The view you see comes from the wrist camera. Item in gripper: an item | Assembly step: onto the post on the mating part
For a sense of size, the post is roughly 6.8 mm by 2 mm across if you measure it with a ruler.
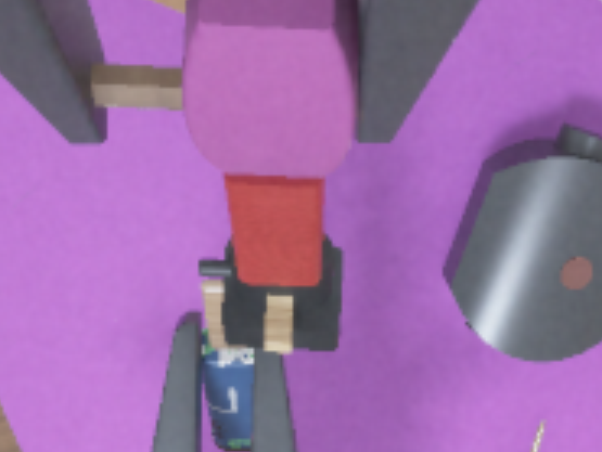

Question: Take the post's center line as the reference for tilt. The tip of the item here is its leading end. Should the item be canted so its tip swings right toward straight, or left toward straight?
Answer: Left

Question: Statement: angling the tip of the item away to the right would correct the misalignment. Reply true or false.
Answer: false

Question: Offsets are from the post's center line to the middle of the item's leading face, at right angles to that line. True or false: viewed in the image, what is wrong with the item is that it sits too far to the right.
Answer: True

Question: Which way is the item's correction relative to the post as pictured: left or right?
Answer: Left

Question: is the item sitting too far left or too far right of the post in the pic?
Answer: too far right

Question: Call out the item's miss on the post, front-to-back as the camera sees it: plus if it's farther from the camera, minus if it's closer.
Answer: -4.1 mm

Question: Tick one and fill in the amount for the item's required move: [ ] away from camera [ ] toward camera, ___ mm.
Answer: Away from camera, 4.1 mm

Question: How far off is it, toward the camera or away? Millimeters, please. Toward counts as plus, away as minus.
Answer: +4.1 mm

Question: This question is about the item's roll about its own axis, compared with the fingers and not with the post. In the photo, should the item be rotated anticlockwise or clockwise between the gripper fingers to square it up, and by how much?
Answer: It should be rotated 3° anticlockwise between the fingers.

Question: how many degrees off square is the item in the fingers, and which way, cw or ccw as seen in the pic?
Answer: 3° cw

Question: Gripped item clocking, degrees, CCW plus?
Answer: -3°
